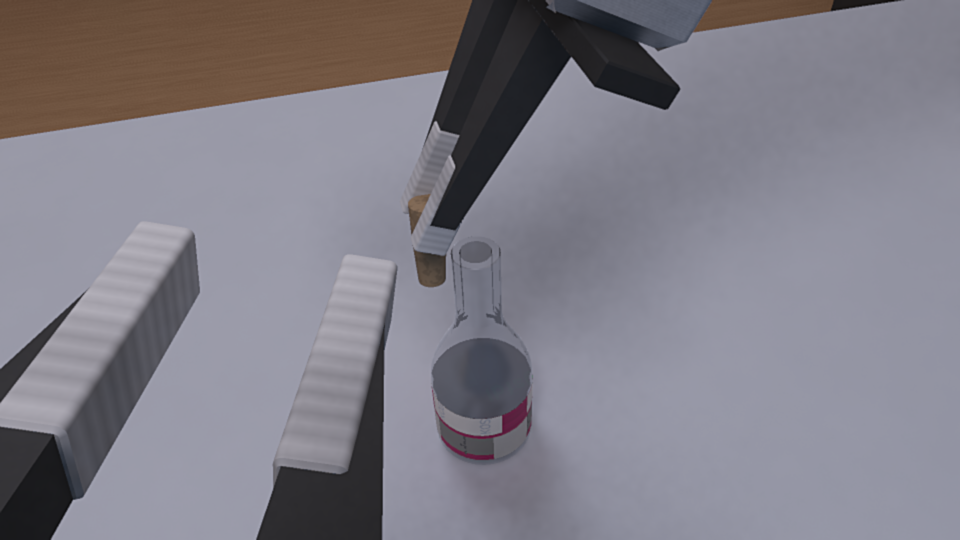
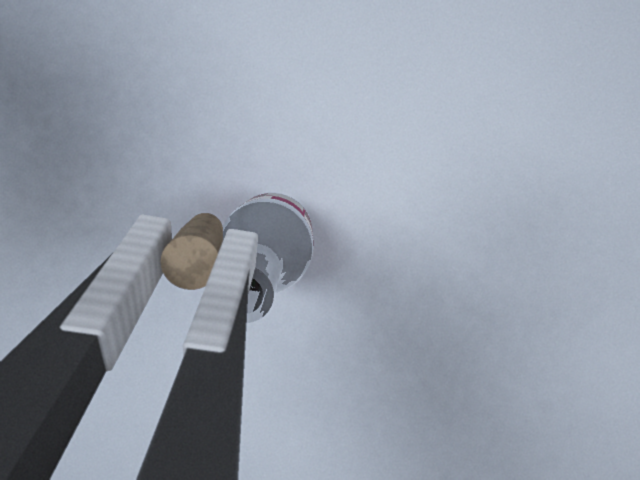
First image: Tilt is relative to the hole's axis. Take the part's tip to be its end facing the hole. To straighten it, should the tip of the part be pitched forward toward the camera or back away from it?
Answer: The tip should be pitched back away from the camera.
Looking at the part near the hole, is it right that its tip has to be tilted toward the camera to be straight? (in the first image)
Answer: No
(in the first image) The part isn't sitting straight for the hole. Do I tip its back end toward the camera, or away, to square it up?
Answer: Toward
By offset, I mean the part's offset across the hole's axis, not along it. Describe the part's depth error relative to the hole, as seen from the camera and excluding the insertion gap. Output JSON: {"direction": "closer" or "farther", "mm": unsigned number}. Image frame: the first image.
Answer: {"direction": "closer", "mm": 16.0}
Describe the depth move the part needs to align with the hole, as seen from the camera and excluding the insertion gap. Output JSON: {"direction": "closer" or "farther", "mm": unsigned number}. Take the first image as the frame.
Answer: {"direction": "farther", "mm": 16.0}
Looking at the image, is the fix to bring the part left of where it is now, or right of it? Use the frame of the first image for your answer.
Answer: The fix is to bring it right.
